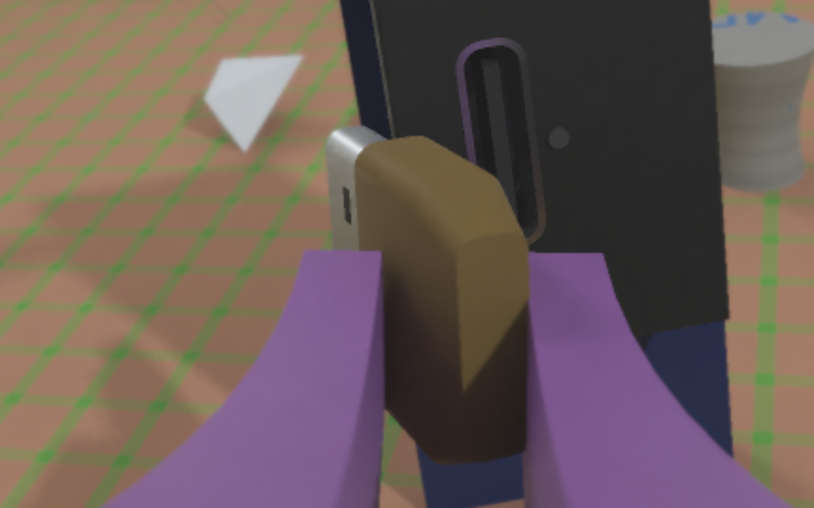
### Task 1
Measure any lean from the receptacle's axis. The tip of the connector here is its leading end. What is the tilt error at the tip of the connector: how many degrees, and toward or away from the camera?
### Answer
6.6° away from the camera
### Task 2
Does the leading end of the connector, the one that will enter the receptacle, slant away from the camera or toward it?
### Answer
away
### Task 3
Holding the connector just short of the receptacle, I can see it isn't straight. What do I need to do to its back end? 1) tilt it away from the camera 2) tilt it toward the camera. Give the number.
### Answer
1
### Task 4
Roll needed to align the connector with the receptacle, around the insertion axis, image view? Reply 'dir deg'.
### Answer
ccw 7.5
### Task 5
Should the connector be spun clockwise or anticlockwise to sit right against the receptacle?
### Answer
anticlockwise
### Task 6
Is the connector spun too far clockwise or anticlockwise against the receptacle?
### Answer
clockwise
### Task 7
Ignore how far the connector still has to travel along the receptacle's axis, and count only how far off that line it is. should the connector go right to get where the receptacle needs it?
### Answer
yes
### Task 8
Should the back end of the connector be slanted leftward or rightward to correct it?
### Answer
It should be slanted leftward.
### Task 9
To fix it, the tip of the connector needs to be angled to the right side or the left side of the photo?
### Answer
It needs to be angled to the right side.
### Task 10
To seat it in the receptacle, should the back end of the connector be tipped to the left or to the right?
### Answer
left
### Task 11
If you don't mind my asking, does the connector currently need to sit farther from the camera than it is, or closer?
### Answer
closer
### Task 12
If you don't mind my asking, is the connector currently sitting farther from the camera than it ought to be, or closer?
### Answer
farther
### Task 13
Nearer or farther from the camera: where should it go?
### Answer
nearer
